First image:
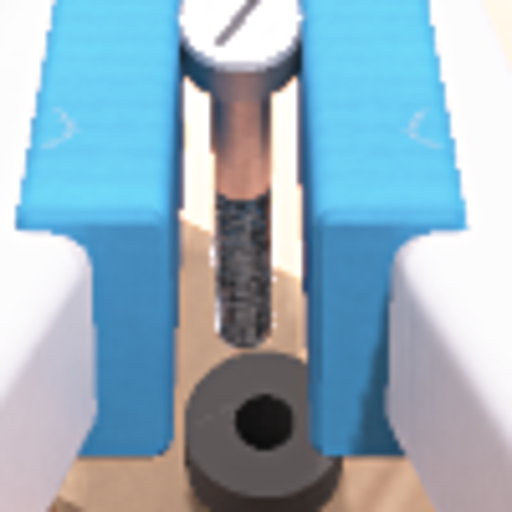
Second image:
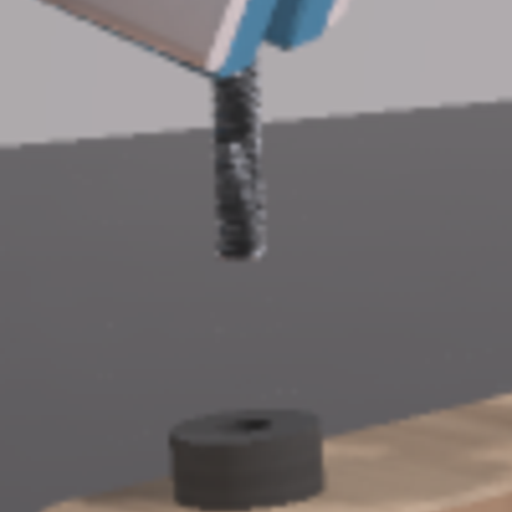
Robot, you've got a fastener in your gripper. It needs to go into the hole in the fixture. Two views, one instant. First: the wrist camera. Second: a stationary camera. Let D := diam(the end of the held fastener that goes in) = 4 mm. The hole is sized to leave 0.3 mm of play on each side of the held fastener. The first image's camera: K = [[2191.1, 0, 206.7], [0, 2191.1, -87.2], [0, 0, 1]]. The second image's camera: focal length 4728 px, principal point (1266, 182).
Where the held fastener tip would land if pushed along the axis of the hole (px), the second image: (252, 421)
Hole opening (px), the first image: (264, 422)
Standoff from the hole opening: 13.6 mm
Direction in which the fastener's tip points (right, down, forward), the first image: [0.02, 0.69, 0.72]
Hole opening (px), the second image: (244, 425)

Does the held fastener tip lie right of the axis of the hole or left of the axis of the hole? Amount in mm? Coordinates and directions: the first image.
1.5 mm left

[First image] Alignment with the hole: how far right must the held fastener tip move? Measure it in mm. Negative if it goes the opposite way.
+1.5
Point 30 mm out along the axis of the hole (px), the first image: (267, 196)

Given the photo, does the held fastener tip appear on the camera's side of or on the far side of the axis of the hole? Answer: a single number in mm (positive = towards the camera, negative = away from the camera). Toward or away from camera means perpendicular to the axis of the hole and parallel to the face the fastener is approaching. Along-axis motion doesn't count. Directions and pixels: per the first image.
0.0
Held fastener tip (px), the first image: (243, 327)
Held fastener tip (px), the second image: (240, 257)
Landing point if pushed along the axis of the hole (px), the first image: (243, 421)
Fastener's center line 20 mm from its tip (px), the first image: (241, 152)
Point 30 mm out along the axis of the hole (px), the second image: (217, 57)

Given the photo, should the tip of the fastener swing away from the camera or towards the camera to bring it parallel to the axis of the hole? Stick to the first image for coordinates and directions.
Away
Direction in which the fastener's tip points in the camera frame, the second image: [-0.01, 0.98, 0.18]
